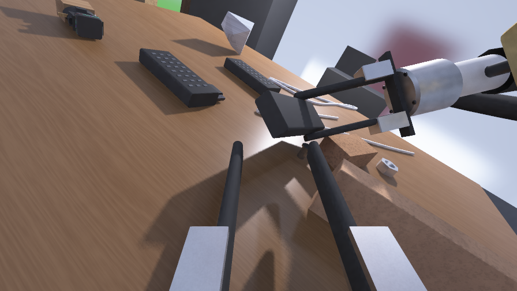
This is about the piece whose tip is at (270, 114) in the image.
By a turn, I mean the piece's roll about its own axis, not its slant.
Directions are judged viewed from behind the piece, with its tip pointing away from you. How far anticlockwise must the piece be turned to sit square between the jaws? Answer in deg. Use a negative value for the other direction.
13.4
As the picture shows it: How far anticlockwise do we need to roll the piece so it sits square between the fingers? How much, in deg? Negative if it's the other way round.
-13.4
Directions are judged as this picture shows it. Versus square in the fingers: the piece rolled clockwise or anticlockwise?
Anticlockwise
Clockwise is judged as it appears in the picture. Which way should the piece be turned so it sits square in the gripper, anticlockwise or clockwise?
Clockwise
